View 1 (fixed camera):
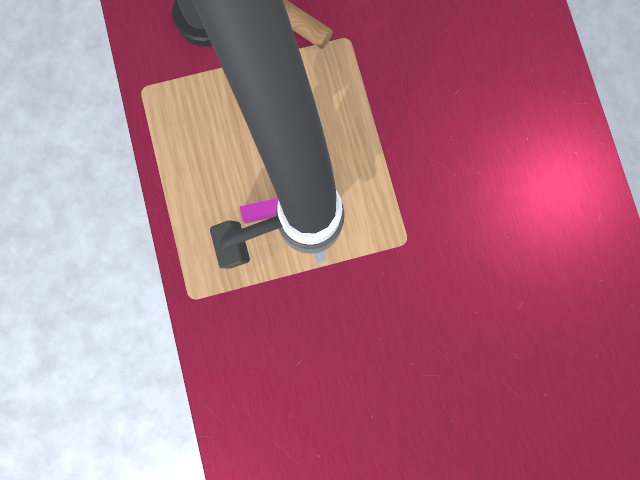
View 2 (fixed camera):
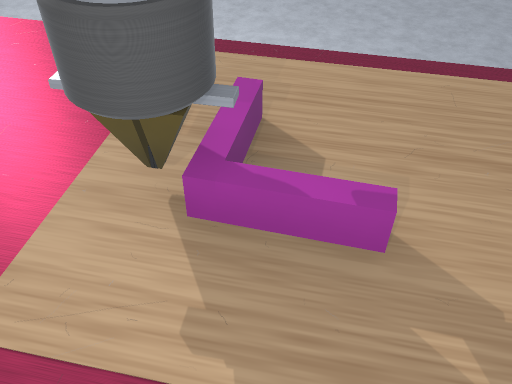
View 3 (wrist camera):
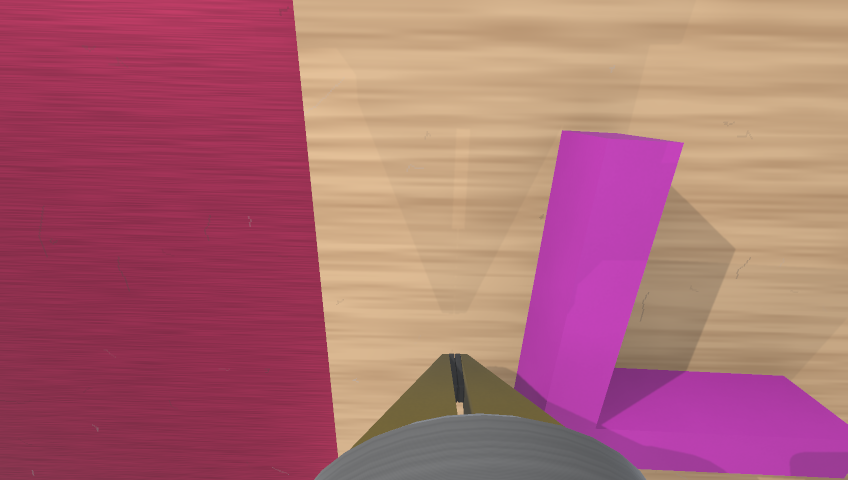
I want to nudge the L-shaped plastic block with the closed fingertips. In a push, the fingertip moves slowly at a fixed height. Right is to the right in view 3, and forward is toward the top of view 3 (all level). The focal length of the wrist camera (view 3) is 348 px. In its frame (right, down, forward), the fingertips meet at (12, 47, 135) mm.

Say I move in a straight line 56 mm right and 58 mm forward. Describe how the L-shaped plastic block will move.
It slides, and turns clockwise by about 25° (seen from above).

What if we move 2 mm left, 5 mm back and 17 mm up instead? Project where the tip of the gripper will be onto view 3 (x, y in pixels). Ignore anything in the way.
(452, 407)

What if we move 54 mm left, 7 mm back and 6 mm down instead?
(322, 364)

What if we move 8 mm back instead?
(453, 377)

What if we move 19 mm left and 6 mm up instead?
(405, 370)
